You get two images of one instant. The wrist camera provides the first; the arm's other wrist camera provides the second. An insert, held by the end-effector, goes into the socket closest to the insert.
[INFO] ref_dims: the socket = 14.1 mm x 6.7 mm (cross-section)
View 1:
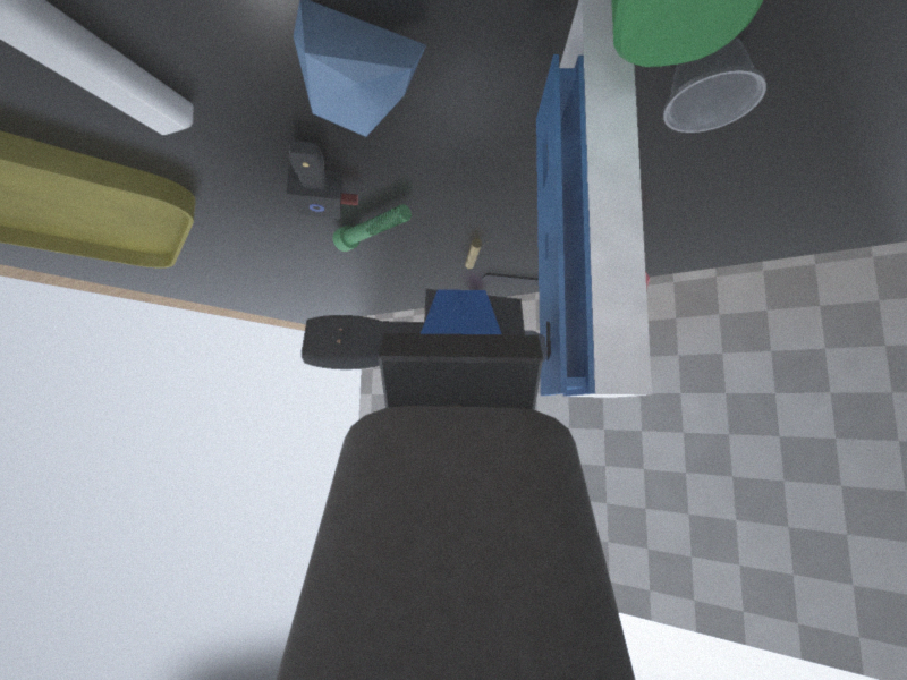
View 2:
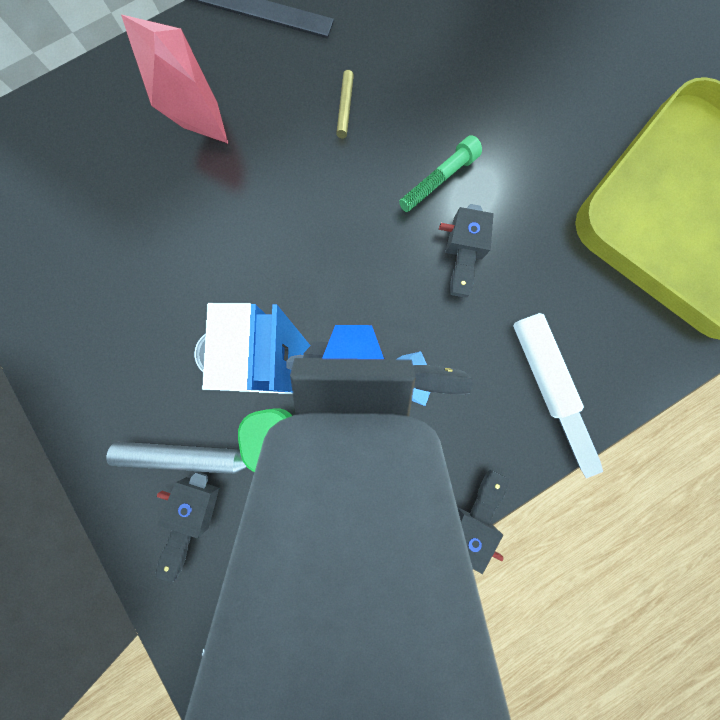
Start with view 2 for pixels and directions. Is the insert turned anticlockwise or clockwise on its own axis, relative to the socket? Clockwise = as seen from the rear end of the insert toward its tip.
anticlockwise
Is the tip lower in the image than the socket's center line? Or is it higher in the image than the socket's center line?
lower
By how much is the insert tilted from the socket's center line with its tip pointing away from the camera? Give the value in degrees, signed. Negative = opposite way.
+1
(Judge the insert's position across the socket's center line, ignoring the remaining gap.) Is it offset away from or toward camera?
Toward
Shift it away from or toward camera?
Away
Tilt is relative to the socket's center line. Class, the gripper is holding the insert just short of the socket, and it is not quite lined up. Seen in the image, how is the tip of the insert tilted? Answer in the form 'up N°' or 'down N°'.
up 6°
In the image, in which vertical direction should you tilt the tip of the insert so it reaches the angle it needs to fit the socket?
Down
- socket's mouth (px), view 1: (548, 339)
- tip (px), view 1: (544, 347)
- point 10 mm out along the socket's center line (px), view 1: (519, 339)
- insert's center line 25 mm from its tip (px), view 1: (469, 345)
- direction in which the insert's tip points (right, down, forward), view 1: [0.99, 0.03, 0.10]
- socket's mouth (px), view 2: (285, 353)
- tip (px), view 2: (288, 362)
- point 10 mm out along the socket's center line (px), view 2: (308, 353)
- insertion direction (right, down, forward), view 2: [-1.00, -0.01, 0.00]
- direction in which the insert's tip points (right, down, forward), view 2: [-0.99, -0.11, 0.01]
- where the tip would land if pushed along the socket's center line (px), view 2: (283, 362)
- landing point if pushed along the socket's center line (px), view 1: (551, 347)
